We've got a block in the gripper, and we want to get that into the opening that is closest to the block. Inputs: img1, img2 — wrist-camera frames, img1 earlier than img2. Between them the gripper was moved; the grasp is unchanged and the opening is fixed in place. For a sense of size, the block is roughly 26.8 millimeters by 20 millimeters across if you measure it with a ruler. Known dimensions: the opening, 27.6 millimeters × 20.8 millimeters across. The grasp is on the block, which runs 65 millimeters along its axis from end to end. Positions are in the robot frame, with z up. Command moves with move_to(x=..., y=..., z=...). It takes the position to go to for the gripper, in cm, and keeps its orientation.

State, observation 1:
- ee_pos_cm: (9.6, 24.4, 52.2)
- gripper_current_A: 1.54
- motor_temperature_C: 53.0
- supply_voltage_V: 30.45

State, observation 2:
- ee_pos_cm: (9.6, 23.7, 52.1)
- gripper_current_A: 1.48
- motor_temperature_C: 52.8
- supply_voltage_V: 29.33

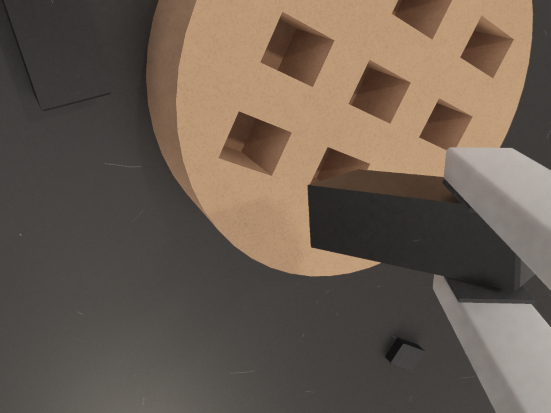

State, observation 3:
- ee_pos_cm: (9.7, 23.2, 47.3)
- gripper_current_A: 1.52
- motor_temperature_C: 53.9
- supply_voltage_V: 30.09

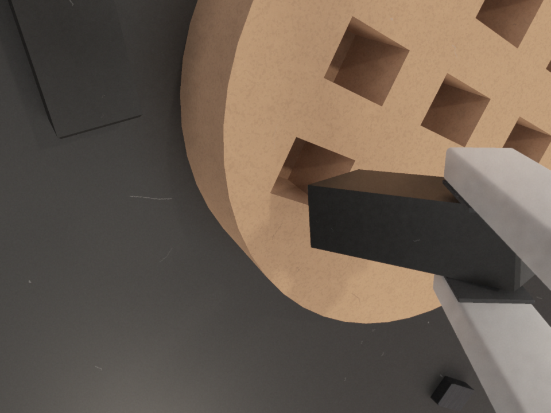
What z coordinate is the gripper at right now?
47.3
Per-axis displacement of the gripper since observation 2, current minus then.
(0.1, -0.5, -4.8)
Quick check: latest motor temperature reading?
53.9 C
